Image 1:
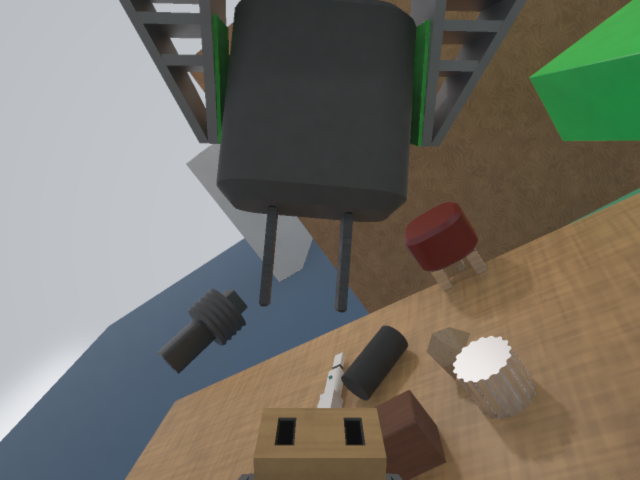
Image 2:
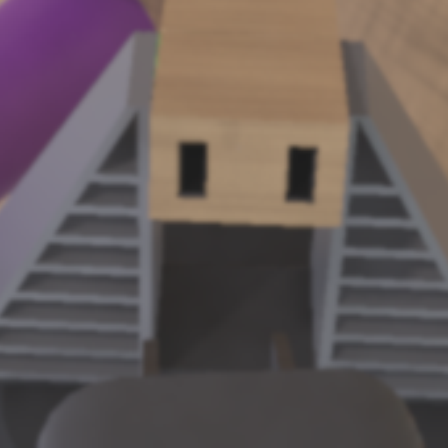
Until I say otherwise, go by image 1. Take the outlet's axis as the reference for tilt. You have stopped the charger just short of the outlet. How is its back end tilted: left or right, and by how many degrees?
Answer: Right, 5°
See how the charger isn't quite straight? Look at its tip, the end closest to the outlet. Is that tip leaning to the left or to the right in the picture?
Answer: Left
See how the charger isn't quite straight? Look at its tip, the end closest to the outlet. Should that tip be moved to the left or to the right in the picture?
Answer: Right
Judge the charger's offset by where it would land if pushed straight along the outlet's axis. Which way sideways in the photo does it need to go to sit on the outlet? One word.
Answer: right
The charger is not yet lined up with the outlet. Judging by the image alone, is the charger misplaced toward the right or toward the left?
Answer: Toward the left
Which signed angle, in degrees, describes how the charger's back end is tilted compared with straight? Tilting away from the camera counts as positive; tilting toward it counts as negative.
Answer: +20°
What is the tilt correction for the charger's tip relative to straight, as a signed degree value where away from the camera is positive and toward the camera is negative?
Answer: +20°
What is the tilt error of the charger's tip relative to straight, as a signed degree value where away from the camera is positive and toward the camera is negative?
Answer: -20°
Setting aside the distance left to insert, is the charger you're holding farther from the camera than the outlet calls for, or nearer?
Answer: Nearer
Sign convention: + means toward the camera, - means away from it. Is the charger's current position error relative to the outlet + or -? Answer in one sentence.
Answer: The error is +.
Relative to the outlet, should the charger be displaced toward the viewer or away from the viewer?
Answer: Away from the viewer
